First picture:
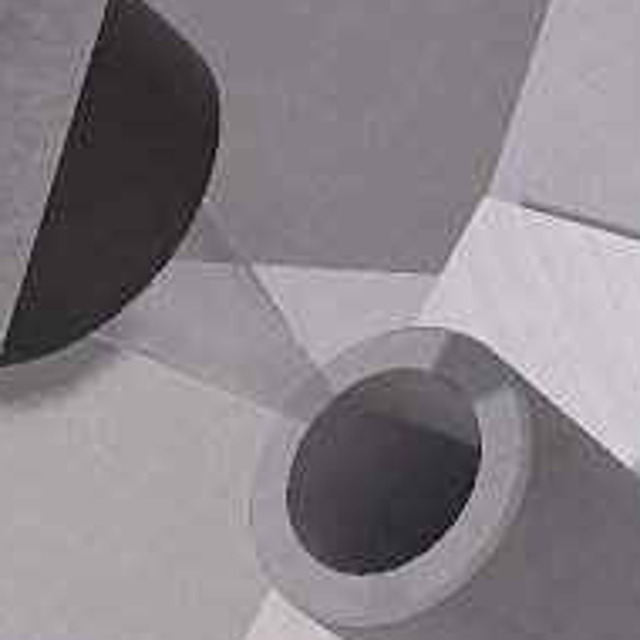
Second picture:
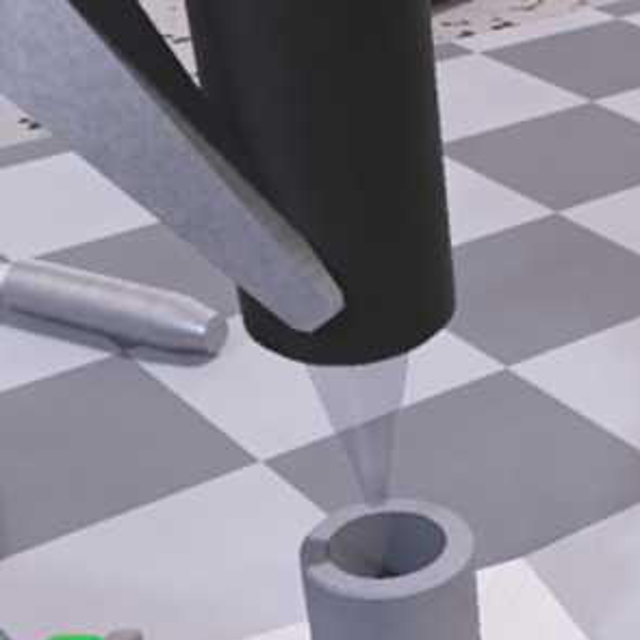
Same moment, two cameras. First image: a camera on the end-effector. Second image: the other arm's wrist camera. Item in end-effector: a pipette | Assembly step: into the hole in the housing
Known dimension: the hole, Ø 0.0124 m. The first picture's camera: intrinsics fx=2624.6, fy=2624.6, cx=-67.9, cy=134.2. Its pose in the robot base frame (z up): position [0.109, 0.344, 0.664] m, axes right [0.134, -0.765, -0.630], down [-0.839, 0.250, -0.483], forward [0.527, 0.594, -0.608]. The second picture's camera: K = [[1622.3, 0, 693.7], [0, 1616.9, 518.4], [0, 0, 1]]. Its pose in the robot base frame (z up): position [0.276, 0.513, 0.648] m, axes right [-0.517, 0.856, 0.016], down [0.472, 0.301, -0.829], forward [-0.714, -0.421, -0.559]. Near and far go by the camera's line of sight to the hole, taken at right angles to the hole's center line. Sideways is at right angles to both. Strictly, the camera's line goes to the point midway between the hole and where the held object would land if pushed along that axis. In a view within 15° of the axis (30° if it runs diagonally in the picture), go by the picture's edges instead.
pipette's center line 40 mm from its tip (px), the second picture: [326, 131]
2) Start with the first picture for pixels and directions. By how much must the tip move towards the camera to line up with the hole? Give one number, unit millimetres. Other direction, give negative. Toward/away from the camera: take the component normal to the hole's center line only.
1.1
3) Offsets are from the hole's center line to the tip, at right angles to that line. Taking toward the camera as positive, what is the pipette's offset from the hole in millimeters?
-1.1 mm
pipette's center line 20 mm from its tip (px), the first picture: [90, 218]
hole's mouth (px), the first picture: [381, 469]
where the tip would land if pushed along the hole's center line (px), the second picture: [382, 550]
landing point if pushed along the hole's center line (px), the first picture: [376, 451]
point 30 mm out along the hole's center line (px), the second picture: [357, 281]
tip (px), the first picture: [316, 404]
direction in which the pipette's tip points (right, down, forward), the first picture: [0.64, 0.52, 0.56]
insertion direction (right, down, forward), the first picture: [0.63, 0.48, 0.61]
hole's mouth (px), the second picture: [386, 543]
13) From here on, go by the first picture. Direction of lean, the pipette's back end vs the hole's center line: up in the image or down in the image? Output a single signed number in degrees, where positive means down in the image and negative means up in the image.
-1
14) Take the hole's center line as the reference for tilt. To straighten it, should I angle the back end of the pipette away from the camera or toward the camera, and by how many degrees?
Toward the camera, 3 degrees
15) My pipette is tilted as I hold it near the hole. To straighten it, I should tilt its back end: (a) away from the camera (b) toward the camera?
b
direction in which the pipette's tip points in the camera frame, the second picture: [-0.01, 0.79, 0.61]
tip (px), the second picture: [376, 501]
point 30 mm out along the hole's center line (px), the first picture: [54, 217]
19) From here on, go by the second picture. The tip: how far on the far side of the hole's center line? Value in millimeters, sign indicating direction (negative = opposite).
-1.1
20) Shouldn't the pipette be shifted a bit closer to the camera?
No
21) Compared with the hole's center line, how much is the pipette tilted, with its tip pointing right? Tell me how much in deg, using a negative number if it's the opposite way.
1
